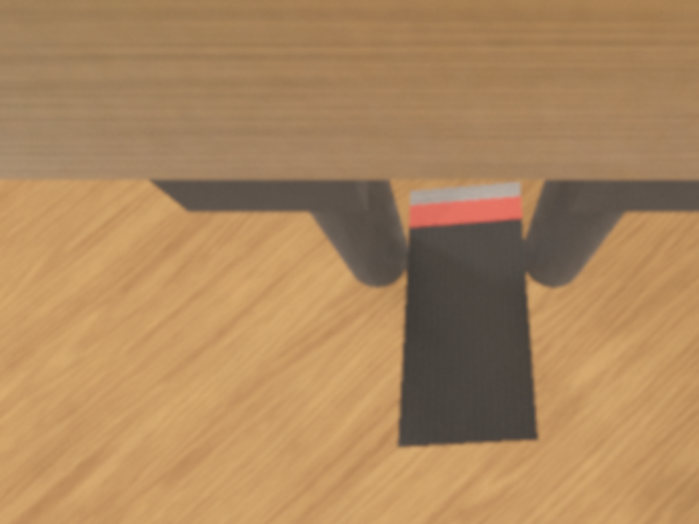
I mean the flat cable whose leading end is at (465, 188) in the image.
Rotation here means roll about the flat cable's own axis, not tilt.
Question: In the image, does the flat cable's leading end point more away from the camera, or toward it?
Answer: Away

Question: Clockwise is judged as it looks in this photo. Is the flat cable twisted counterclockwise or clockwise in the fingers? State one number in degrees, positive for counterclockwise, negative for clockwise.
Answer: 7
